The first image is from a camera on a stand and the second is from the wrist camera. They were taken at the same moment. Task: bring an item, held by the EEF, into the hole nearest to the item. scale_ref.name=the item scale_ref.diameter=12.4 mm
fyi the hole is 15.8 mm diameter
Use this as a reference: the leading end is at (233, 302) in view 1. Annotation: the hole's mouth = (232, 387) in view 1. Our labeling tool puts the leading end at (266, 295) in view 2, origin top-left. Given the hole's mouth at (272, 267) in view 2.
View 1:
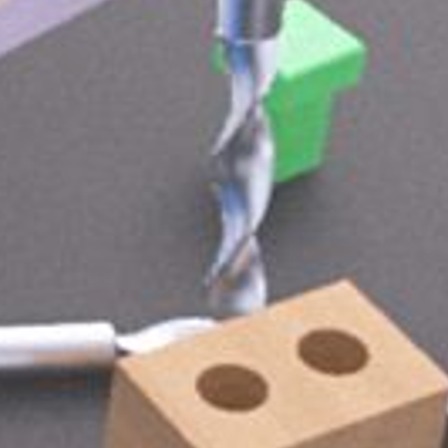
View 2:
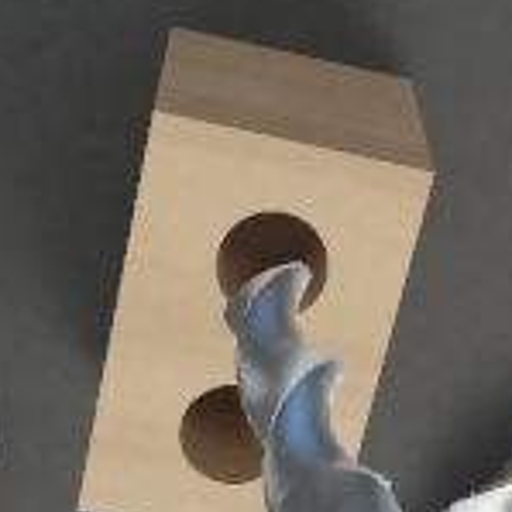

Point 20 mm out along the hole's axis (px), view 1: (244, 317)
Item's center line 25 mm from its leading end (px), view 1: (239, 201)
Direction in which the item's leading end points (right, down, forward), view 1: [0.08, 0.79, 0.60]
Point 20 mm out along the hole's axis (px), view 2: (271, 317)
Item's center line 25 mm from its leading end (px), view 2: (289, 369)
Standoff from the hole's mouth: 27 mm
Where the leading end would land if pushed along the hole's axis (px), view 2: (267, 227)
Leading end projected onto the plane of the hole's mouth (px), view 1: (216, 400)
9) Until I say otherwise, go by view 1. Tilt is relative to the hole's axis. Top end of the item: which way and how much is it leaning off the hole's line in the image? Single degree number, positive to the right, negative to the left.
-4.6°
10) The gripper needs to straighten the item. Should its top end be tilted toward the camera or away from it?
toward
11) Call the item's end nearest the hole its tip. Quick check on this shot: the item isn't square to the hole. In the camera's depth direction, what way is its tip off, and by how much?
Toward the camera, 3.9°
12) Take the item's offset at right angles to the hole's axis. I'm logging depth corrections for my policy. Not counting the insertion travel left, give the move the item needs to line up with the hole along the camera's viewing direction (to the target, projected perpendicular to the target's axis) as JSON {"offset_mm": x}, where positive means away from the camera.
{"offset_mm": 5}
